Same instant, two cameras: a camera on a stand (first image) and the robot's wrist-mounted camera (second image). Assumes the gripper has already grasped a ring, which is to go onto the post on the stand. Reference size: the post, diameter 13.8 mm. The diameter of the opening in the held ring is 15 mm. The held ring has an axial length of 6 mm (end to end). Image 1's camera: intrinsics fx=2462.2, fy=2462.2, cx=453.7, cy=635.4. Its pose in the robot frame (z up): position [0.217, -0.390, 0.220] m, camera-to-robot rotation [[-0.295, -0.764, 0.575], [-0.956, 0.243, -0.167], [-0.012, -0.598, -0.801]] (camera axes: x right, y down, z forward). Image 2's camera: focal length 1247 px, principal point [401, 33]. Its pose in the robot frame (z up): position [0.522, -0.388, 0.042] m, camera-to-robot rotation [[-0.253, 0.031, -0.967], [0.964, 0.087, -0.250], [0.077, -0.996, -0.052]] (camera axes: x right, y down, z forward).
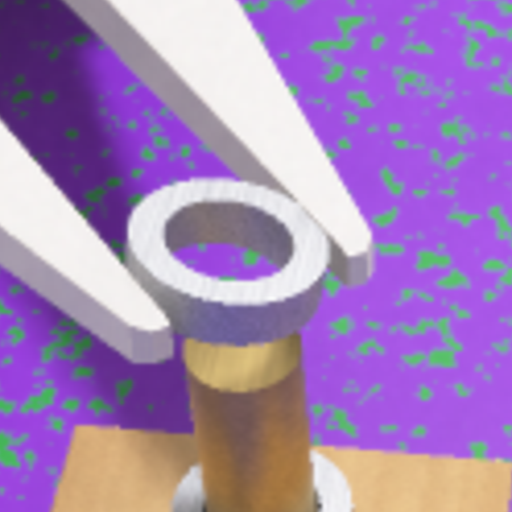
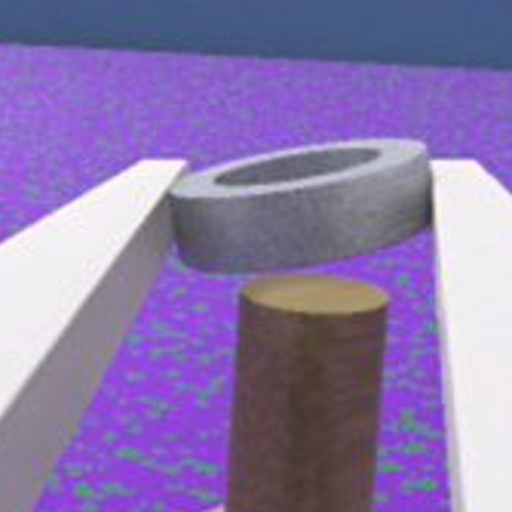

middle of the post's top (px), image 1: [242, 347]
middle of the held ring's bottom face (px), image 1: [223, 283]
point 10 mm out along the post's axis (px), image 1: [235, 286]
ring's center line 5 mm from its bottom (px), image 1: [227, 249]
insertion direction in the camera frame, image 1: [0.01, 0.60, 0.80]
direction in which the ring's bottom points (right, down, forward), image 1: [-0.18, 0.69, 0.71]
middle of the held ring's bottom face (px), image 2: [309, 236]
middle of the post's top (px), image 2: [314, 291]
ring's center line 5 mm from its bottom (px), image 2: [300, 180]
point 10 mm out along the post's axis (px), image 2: [322, 183]
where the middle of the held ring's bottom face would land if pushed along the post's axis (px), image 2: [304, 305]
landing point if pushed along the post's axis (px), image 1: [227, 320]

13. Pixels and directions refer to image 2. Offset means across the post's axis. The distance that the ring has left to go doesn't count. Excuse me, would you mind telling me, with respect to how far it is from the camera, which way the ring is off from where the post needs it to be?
Too near the camera

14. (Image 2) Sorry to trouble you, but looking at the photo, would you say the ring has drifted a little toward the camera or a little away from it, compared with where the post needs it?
toward

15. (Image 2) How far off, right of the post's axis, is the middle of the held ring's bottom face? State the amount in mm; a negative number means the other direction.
-0.8

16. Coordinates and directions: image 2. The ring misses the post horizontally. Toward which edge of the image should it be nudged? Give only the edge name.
right

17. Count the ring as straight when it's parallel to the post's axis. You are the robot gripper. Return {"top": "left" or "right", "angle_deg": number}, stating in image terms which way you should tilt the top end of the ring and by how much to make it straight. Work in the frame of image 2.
{"top": "right", "angle_deg": 13}

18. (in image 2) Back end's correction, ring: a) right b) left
a

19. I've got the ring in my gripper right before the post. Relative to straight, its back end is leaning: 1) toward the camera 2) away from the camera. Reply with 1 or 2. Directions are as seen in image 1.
2

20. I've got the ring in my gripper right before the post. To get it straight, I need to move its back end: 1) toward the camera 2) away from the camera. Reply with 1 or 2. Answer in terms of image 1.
1

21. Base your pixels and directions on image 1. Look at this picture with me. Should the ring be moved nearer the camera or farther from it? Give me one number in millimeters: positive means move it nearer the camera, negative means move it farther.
+4.5 mm

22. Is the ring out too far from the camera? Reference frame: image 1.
Yes
